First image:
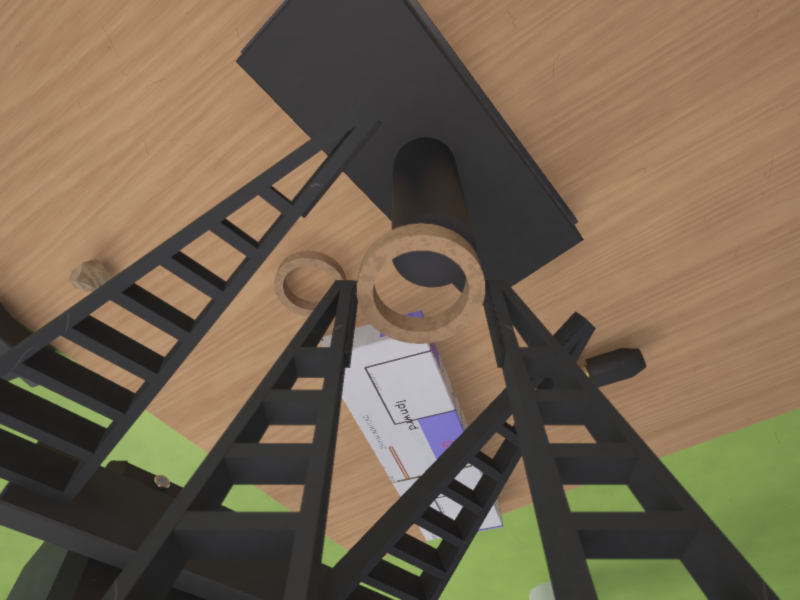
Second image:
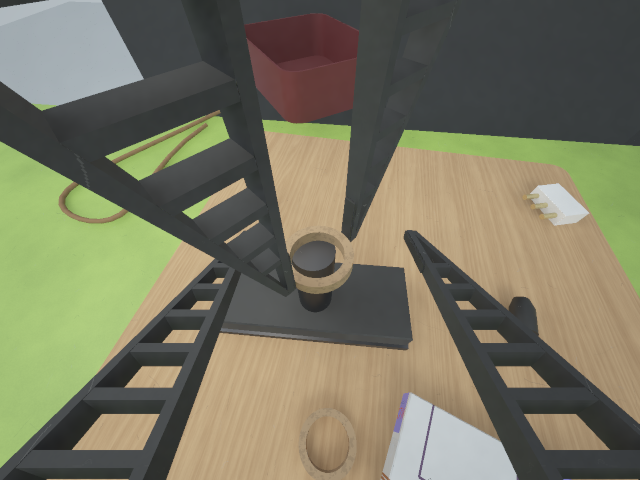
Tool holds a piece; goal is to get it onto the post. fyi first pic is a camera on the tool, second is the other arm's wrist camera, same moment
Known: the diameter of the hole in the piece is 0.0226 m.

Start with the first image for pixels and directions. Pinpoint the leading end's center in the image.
(419, 279)
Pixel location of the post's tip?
(433, 251)
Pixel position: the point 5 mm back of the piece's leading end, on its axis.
(420, 290)
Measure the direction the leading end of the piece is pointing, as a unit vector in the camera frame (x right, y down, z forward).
[0.00, -0.55, 0.84]
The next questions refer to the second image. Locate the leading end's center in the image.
(317, 261)
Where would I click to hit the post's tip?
(313, 250)
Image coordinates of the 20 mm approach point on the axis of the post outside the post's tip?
(311, 223)
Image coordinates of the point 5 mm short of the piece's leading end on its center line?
(317, 255)
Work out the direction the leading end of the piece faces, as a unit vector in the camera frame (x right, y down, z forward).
[0.03, 0.60, 0.80]
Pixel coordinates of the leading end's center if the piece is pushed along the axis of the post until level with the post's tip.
(317, 264)
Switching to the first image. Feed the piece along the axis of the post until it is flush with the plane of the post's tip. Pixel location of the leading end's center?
(419, 274)
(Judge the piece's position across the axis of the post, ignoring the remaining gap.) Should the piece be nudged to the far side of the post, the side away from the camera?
No
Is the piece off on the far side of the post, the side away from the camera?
Yes
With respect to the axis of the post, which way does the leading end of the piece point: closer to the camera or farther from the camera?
Farther
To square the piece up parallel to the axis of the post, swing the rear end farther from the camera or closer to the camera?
Farther
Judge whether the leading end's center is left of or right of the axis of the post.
Left
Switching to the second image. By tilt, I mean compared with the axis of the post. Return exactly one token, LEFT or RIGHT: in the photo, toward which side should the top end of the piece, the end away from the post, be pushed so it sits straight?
RIGHT
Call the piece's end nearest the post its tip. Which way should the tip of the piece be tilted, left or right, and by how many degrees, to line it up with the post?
Left, 2 degrees
